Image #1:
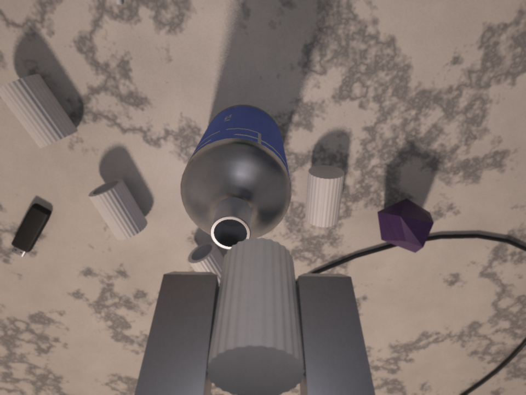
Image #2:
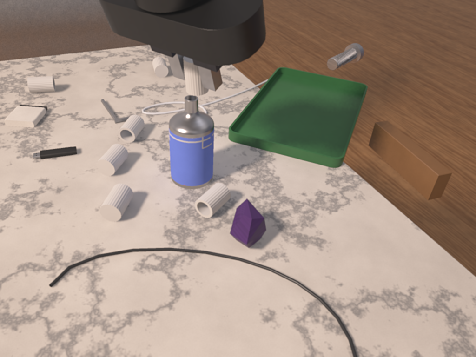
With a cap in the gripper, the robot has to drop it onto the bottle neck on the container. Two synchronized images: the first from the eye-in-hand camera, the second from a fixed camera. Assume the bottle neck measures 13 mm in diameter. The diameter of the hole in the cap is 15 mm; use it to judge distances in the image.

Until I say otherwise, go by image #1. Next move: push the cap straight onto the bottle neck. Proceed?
Not yet. Tilt the cap's rear end 5° closer to the camera, pivoting on its leading end. Shift the cap 9.2 mm left and 1.8 mm closer to the camera. Then push it straight on.
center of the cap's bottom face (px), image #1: [258, 264]
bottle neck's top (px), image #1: [230, 233]
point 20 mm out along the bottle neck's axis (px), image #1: [223, 276]
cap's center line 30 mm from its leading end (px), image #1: [255, 368]
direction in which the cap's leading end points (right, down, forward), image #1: [0.01, -0.55, 0.84]
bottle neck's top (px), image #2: [191, 98]
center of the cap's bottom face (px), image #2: [197, 89]
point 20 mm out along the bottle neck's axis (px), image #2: [191, 77]
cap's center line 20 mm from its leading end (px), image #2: [196, 69]
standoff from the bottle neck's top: 11.9 mm
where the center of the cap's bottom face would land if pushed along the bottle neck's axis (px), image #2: [197, 101]
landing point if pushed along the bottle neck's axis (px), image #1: [258, 240]
